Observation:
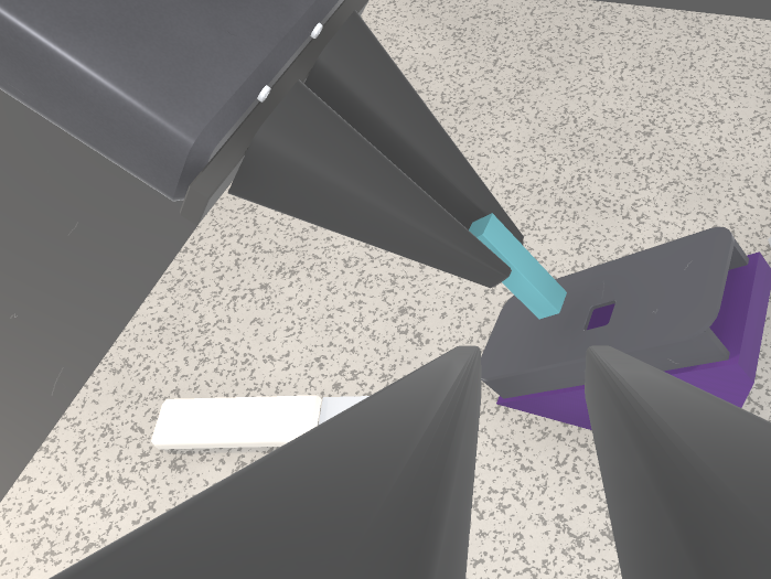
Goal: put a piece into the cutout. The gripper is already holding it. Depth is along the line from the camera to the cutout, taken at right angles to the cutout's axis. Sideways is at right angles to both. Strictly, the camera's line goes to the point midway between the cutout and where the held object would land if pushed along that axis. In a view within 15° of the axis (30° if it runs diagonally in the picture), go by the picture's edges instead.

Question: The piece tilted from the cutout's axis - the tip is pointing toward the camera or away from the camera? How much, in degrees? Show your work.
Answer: If it were straight, the piece would be seen about 60° from end-on
It's seen about 60° from end-on
Its rear end leans 60 - 60 = 0°
Answer: 0°

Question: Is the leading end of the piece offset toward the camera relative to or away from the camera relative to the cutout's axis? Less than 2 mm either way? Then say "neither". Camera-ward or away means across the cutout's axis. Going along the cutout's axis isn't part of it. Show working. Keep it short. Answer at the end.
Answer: Tip at (552, 305), cutout at (599, 315)
Gap along the axis ≈ 10.7 mm
Pushed straight in, it lands at (569, 322)
Its miss has a component of 15.7 px away from the camera
Scale that way ≈ 1.36 px/mm
Offset = 15.7 / 1.36 = 11.5 mm
Answer: away
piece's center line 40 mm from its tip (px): (485, 237)
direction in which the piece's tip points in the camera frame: [0.64, 0.57, 0.51]
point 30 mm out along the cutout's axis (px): (551, 264)
